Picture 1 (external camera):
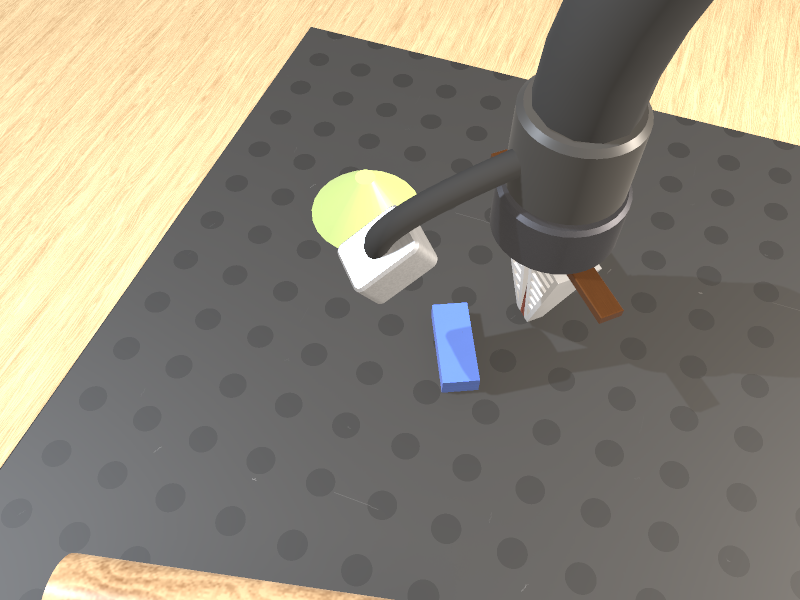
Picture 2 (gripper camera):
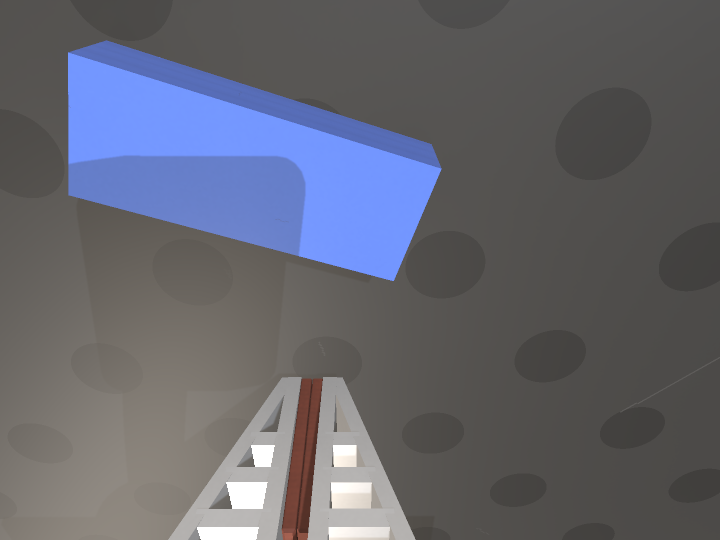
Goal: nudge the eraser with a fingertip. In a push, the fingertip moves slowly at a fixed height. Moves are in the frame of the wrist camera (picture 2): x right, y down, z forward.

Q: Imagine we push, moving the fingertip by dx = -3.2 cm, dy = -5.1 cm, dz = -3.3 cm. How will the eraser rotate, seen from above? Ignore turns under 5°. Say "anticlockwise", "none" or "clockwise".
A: clockwise

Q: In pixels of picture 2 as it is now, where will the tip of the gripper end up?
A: [102, 136]

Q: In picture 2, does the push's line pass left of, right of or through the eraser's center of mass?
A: Left of it
